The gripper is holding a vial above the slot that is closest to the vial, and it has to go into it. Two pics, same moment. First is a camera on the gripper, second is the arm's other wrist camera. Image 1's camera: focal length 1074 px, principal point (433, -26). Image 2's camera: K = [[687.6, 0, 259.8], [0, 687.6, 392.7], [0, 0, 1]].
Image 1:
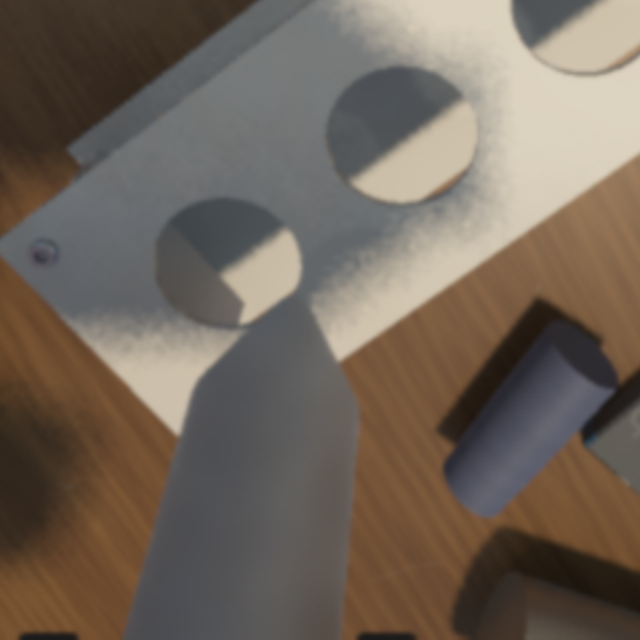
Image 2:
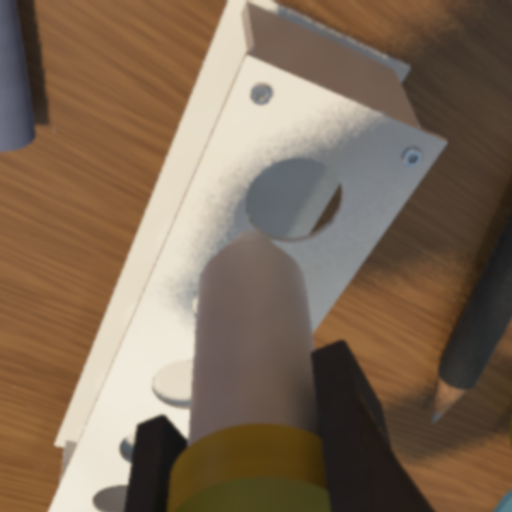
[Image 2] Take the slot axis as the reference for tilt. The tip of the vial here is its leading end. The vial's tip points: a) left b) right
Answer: b

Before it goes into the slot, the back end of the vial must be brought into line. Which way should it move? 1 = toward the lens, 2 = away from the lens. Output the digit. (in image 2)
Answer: 2

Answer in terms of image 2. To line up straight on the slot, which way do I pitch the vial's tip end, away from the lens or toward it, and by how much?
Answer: Toward the lens, 7°

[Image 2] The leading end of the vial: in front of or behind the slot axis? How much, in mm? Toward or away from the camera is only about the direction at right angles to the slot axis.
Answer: Behind, 1.4 mm

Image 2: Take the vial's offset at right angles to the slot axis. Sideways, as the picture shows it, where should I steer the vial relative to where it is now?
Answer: Further right

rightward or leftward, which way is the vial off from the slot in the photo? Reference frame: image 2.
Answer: leftward
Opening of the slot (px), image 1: (226, 265)
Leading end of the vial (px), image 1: (292, 311)
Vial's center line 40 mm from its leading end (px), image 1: (247, 562)
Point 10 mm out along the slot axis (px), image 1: (214, 302)
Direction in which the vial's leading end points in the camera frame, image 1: [0.00, -0.38, 0.92]
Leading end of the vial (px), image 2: (250, 240)
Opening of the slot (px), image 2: (294, 202)
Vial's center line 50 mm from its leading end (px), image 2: (255, 396)
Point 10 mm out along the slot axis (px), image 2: (299, 229)
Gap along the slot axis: 8.8 mm
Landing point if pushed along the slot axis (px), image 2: (247, 215)
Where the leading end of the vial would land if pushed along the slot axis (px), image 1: (299, 278)
